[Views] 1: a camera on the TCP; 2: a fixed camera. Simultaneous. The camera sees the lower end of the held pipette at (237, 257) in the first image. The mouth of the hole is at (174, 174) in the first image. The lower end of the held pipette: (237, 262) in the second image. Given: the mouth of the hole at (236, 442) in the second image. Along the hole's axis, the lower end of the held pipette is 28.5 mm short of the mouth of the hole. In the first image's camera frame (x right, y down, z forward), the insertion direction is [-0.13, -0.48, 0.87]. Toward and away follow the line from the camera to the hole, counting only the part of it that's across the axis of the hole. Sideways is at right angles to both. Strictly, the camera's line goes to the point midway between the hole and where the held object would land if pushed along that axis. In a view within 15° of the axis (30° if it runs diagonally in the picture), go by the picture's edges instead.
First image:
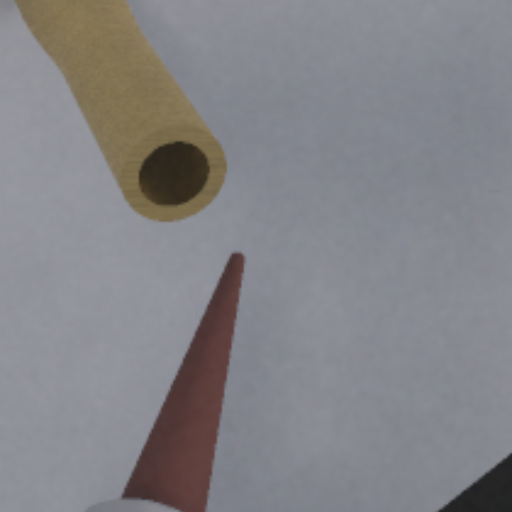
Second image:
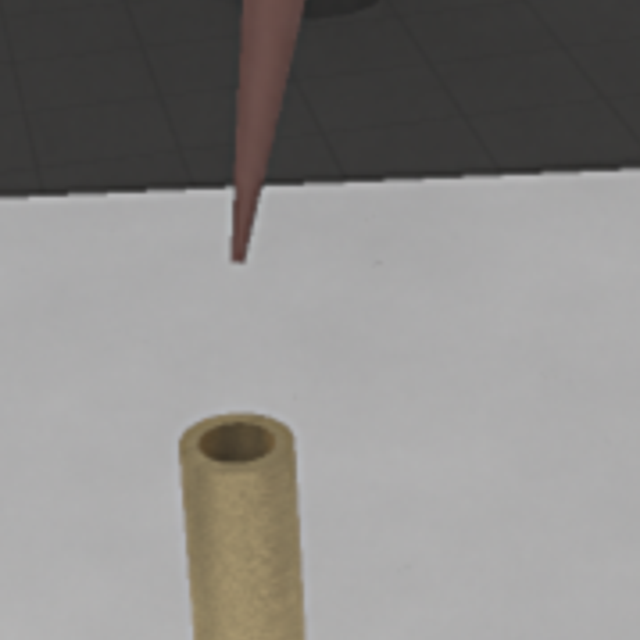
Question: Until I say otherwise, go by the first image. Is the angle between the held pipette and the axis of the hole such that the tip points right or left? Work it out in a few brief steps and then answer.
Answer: Tip at (237, 257)
30 mm back along its center line: (182, 441)
If it were straight, that would be at (328, 404)
The difference has a component of 145.3 px left
At about 9.44 px/mm, that's 145.3 / 9.44 = 15.4 mm
Its back end leans asin(15.4 / 30) = 31° that way, so its tip points right
So: Right
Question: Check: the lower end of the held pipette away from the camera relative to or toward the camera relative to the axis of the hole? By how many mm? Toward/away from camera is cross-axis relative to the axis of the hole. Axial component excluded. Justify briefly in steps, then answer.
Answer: The first image: tip at (237, 257), hole at (174, 174)
The second image: tip at (237, 262), hole at (236, 442)
Let g be the gap along the axis, d the offset away from the first image's camera, and s the offset to the right in the first image
s ≈ 1.5 mm
In the first image it looks 13.0 mm out along the axis: 0.53 g + 0.85 d - 0.01 s = 13.0
In the second image it looks 23.2 mm out along the axis: 0.86 g + 0.16 d - 0.49 s = 23.2
Solving: g = 28.3 mm, d = -2.3 mm
So: Toward, 2.3 mm
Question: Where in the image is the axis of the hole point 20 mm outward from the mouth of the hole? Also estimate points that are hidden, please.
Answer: (214, 242)
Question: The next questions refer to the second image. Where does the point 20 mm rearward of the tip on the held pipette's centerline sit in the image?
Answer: (258, 111)
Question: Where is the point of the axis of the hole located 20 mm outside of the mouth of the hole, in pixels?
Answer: (227, 313)
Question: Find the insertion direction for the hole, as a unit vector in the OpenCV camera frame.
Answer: [0.09, 0.91, 0.41]
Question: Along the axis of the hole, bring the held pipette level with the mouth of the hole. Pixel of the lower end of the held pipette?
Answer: (249, 450)
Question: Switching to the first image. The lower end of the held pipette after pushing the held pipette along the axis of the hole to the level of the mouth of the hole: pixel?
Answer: (176, 157)
